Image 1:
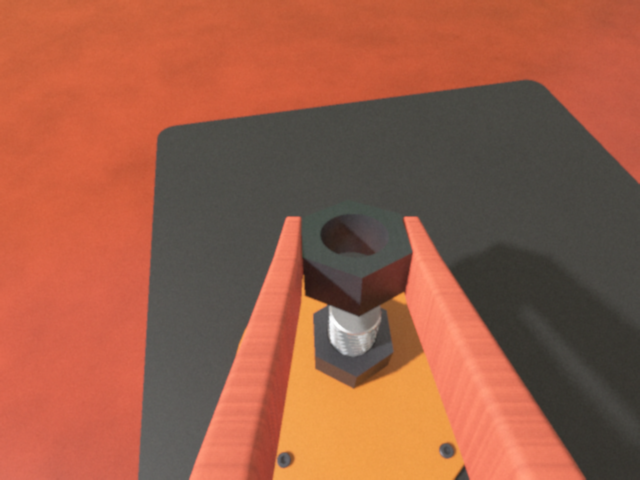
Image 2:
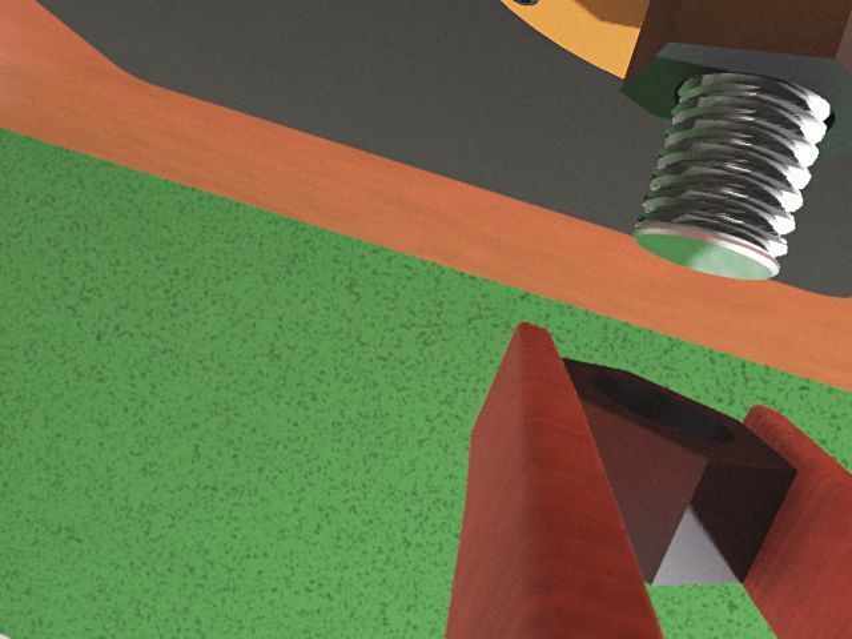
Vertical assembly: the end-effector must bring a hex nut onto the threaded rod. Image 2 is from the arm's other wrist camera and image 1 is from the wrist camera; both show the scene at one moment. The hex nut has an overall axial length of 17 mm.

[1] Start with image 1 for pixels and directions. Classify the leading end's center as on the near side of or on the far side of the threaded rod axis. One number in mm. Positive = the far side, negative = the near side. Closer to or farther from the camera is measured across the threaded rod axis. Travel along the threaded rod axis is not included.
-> 3

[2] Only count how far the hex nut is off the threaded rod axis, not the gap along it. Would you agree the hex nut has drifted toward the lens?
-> No

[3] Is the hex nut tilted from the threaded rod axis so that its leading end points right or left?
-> right

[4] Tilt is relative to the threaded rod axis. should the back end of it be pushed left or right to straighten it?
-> right

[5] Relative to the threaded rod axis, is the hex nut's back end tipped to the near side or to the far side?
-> far side

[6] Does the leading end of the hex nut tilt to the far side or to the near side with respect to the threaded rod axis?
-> near side
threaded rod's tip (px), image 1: (355, 309)
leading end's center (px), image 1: (352, 273)
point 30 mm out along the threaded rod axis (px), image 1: (362, 266)
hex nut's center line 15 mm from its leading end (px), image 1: (353, 239)
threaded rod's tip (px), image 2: (701, 257)
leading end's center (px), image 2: (660, 406)
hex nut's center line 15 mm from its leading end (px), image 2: (619, 500)
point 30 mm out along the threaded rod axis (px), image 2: (632, 468)
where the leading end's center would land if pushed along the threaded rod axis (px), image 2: (707, 265)
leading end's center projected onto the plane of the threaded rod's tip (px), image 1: (348, 302)
